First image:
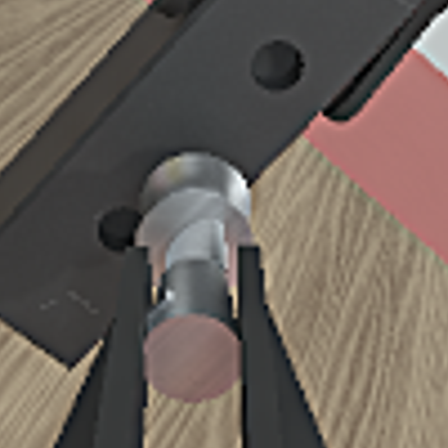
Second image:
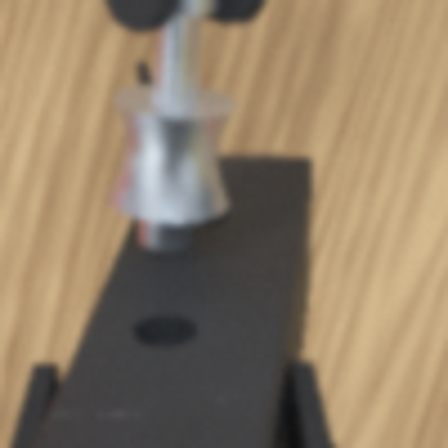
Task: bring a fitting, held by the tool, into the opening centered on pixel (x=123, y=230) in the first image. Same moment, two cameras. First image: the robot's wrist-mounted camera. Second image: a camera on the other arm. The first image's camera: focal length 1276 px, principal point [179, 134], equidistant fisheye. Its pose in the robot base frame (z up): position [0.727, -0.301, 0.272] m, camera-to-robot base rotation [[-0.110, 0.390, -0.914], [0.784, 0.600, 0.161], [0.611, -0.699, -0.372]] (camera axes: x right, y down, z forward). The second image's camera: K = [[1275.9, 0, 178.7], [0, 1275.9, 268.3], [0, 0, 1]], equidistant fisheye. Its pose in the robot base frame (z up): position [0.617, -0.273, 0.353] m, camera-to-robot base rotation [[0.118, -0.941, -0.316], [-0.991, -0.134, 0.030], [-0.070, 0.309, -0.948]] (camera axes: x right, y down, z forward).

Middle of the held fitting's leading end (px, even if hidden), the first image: [196, 189]
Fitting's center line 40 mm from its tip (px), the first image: [192, 334]
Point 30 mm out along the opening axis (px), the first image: [135, 338]
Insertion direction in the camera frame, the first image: [-0.09, -0.35, 0.93]
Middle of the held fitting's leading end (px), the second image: [165, 241]
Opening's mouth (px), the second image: [202, 214]
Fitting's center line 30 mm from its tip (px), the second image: [181, 2]
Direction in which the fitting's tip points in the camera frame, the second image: [-0.07, 0.92, 0.40]
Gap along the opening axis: 1.2 mm
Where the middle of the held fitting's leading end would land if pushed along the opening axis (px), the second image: [165, 250]
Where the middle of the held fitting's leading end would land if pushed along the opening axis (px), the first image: [195, 185]
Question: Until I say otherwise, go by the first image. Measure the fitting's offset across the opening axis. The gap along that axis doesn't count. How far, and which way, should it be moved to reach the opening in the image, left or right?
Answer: 10.8 mm left
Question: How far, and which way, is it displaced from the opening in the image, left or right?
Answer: 10.8 mm right
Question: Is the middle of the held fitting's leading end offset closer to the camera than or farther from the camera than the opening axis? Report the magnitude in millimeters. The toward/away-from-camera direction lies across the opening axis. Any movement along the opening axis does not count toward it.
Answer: Closer, 4.8 mm
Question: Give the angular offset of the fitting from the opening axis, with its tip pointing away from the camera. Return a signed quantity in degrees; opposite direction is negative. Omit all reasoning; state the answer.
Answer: 1
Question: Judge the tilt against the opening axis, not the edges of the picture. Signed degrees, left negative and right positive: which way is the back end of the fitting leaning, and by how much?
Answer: -6°
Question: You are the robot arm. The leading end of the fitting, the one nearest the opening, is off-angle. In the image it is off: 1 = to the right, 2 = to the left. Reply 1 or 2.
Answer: 1
